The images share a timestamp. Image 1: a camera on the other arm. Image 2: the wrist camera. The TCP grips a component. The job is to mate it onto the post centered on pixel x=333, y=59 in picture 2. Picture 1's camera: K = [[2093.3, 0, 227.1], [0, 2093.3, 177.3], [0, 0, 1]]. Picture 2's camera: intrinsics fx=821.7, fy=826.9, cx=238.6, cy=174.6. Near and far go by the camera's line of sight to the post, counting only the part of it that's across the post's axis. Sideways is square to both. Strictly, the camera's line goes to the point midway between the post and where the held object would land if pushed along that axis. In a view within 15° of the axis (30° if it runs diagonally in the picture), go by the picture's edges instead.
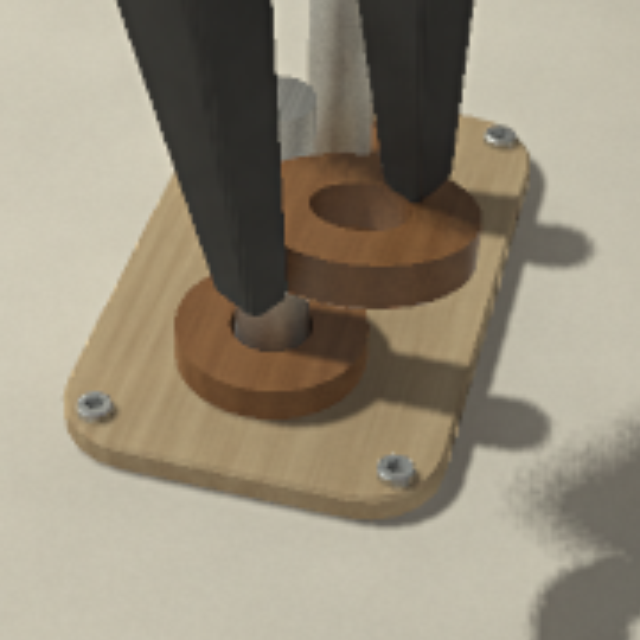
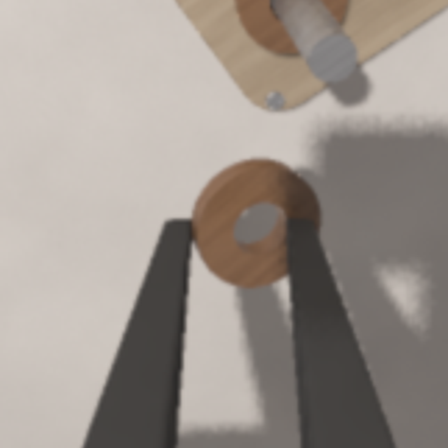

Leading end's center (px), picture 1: (356, 250)
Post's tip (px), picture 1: (277, 98)
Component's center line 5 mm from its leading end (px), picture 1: (360, 208)
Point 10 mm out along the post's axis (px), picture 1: (279, 28)
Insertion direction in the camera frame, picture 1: [-0.01, 0.79, 0.61]
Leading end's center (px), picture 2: (251, 218)
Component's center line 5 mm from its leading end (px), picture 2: (260, 228)
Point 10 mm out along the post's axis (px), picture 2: (347, 79)
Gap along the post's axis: 4 mm
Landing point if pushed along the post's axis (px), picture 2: (248, 206)
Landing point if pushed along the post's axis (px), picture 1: (354, 282)

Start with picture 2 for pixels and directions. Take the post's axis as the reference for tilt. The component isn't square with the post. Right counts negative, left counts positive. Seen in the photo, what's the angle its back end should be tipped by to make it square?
11°

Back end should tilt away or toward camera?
away

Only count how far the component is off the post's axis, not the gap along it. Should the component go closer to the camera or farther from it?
Closer

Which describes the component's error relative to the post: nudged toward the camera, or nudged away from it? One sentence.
It's nudged away from the camera.
